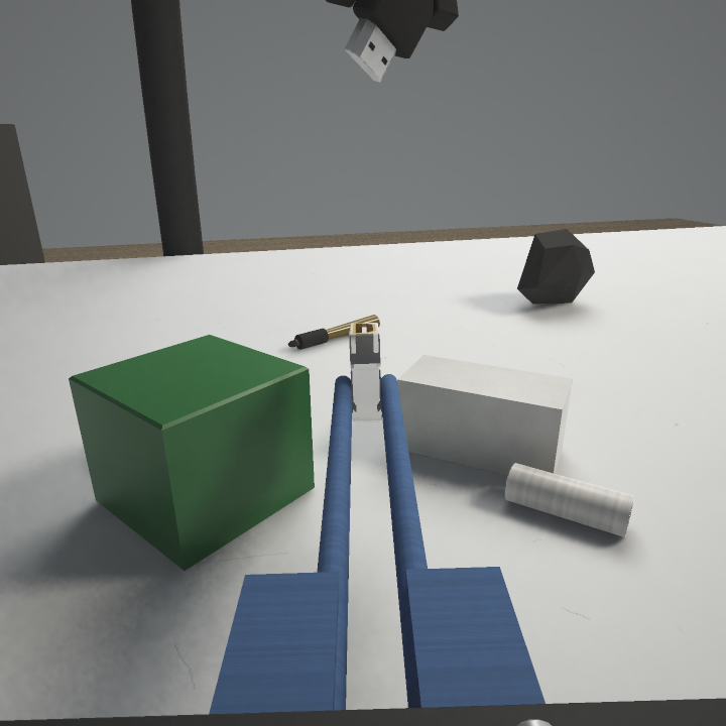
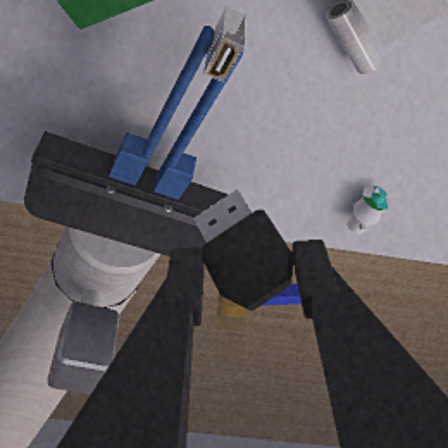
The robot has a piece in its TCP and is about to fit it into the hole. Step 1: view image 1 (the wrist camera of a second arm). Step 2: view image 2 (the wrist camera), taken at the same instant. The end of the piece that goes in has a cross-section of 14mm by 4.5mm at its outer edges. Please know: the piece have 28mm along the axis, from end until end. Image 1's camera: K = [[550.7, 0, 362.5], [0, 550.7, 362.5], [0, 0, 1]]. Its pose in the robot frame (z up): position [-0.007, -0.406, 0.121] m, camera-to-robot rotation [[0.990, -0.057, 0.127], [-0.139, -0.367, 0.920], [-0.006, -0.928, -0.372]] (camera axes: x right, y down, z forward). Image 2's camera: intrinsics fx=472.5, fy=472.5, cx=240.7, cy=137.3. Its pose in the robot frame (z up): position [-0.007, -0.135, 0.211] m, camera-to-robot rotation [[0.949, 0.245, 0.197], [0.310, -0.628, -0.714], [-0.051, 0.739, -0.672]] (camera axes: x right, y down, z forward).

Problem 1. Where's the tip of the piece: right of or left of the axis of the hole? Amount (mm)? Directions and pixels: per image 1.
right, 3 mm
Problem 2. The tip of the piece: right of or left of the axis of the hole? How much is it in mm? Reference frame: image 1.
right, 3 mm
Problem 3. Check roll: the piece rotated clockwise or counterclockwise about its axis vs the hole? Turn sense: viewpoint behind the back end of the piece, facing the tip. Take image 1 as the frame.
clockwise
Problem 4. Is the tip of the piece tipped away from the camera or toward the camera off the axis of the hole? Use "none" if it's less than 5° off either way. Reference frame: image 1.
none
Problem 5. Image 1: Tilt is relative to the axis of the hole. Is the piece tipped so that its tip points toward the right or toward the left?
Its tip points toward the left.
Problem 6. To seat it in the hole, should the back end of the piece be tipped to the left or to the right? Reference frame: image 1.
left
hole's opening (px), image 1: [364, 328]
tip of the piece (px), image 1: [364, 67]
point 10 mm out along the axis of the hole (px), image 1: [363, 295]
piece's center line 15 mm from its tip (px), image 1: [392, 14]
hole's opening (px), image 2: [223, 60]
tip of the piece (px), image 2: [217, 206]
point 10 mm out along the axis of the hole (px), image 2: [222, 75]
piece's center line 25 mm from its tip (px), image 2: [264, 286]
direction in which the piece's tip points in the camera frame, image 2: [-0.48, -0.70, 0.54]
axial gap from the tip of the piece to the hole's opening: 72 mm
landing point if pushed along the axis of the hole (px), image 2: [228, 65]
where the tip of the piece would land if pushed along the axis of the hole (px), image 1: [372, 328]
